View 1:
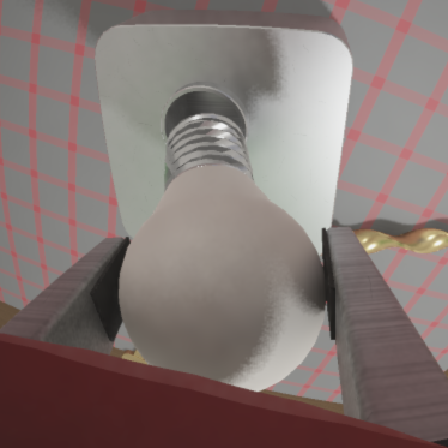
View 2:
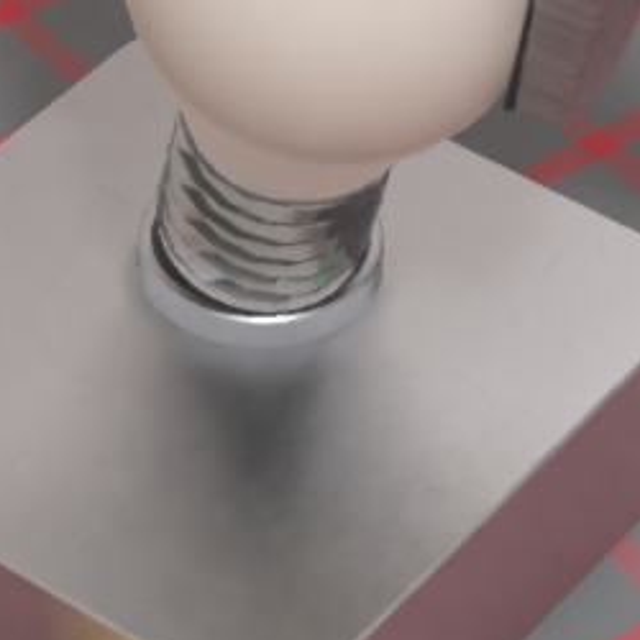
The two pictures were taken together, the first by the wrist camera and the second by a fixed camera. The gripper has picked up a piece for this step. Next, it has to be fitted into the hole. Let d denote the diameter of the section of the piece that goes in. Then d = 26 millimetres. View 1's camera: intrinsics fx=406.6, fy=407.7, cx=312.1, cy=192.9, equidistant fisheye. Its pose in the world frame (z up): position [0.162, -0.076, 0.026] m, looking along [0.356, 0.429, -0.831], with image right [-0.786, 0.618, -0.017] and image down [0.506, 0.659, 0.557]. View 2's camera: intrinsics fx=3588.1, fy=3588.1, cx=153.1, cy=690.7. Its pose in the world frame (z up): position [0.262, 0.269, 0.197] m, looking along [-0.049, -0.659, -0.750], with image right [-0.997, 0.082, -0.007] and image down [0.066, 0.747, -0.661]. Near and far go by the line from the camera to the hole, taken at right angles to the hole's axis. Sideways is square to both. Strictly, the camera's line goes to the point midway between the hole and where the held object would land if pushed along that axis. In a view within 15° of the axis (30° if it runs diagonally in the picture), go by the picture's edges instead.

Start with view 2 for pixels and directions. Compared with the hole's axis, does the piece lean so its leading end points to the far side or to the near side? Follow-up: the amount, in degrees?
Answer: Far side, 17°
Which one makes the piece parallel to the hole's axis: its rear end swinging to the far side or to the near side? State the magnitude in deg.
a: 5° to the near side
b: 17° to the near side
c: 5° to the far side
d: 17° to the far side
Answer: d
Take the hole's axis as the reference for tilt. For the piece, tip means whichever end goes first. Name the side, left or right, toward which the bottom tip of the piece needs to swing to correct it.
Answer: right
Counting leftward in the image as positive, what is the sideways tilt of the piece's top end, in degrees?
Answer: -8°
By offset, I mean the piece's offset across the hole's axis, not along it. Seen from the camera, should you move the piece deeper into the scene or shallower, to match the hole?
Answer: Deeper
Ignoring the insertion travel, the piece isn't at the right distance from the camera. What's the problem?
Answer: It's too close to the camera.
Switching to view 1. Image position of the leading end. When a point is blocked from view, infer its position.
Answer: (205, 145)
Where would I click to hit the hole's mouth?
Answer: (202, 129)
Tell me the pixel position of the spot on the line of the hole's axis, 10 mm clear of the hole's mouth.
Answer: (194, 143)
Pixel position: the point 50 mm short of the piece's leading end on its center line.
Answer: (220, 275)
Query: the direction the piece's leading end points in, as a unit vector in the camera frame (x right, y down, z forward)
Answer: [-0.25, -0.67, 0.69]
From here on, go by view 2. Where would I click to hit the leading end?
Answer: (260, 223)
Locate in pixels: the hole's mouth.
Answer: (260, 235)
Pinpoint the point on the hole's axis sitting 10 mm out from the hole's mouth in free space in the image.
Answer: (262, 171)
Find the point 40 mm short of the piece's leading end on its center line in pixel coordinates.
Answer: (315, 29)
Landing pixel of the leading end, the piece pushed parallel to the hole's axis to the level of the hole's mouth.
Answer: (260, 256)
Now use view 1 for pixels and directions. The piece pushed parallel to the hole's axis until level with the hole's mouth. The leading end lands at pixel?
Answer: (209, 138)
